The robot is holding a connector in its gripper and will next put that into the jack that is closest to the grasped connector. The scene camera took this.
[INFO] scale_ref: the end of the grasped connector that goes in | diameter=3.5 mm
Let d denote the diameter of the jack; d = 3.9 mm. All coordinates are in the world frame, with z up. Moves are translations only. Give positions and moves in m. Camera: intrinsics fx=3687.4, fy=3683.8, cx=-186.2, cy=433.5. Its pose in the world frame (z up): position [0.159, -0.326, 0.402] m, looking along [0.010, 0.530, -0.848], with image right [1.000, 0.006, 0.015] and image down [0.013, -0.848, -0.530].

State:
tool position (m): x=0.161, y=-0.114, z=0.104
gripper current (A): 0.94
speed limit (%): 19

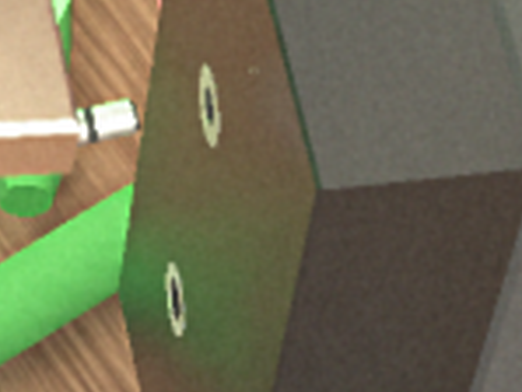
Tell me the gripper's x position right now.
0.161 m
